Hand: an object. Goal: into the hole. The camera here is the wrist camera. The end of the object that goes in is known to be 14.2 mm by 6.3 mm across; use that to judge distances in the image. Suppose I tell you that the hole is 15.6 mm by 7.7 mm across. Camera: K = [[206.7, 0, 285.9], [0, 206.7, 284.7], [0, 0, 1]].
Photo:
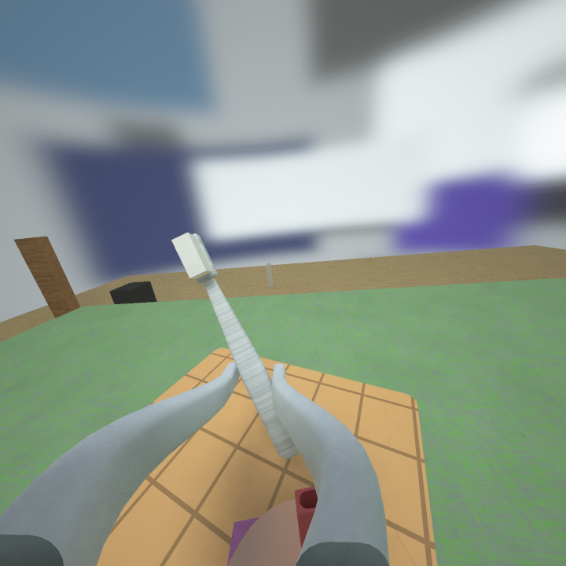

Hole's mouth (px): (316, 497)
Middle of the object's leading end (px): (292, 454)
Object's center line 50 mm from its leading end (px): (254, 374)
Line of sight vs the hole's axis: 43°
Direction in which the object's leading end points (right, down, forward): [0.43, 0.90, 0.02]
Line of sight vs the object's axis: 53°
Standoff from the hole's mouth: 2.0 mm
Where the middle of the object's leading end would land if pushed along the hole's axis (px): (293, 457)
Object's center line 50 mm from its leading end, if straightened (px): (281, 366)

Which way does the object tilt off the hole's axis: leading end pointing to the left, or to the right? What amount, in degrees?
Right, 18°

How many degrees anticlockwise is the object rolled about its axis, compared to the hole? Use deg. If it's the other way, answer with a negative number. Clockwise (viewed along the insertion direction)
-3

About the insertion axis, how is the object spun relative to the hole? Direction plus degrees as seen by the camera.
CW 3°

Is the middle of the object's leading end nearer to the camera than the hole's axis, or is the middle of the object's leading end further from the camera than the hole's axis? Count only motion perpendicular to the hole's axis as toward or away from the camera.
Further

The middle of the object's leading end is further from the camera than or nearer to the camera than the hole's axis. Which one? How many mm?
Further, 23.0 mm

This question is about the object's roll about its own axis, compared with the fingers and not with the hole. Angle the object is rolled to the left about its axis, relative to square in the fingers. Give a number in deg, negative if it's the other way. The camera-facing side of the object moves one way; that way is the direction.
0

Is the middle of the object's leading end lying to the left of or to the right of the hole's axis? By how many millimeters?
Left, 9.1 mm

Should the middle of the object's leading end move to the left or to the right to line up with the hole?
Right

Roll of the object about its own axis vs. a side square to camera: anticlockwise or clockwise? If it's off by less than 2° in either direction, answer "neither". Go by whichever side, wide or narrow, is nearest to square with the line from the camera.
Clockwise
